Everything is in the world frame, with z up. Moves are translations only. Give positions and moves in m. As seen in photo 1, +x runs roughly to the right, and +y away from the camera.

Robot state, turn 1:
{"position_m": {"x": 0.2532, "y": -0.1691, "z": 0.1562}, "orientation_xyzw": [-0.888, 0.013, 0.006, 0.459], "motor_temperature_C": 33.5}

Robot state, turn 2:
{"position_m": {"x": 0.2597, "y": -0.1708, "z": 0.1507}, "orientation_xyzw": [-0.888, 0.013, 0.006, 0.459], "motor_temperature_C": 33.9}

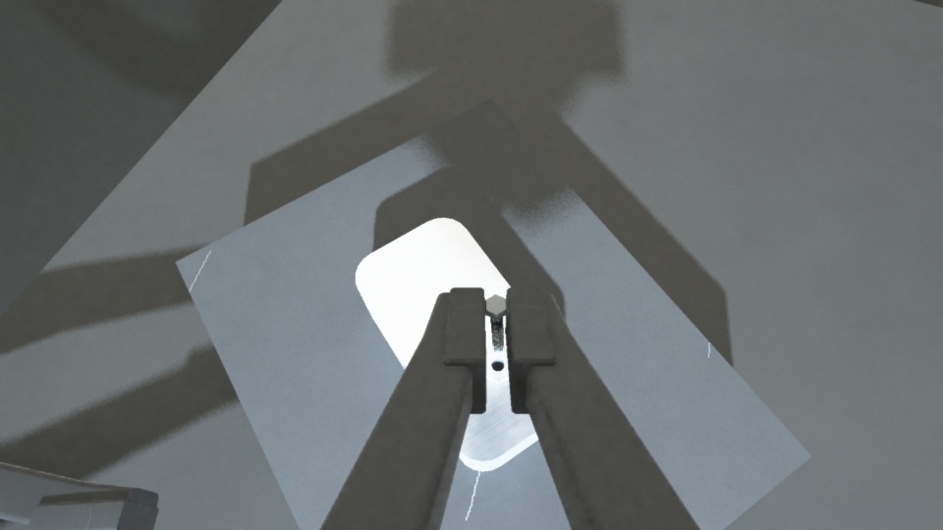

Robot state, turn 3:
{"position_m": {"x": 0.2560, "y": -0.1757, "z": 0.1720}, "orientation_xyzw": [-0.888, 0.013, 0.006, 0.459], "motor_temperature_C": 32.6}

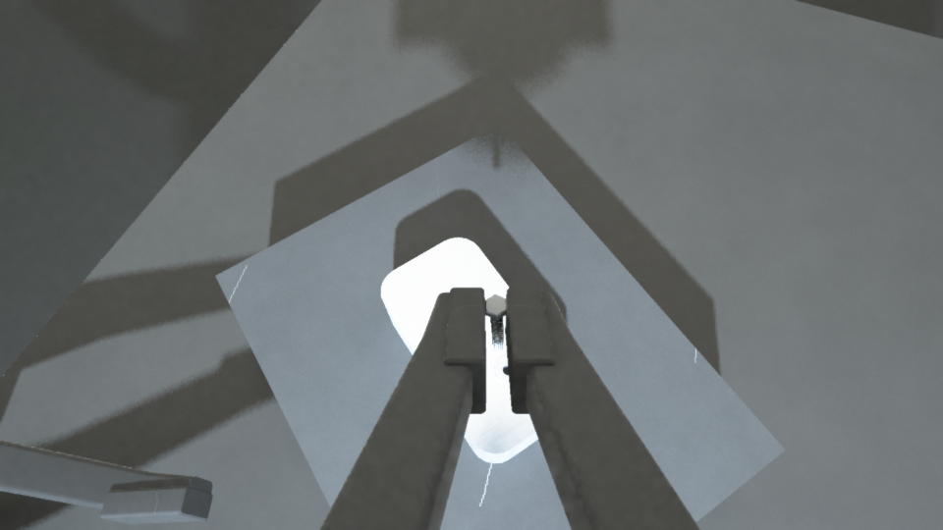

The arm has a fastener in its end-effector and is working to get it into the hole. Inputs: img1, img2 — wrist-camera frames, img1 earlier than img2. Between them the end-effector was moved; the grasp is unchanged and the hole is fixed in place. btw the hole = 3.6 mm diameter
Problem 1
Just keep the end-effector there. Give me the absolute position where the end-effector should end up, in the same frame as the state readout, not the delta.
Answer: {"x": 0.2560, "y": -0.1757, "z": 0.1720}
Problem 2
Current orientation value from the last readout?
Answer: [-0.888, 0.013, 0.006, 0.459]
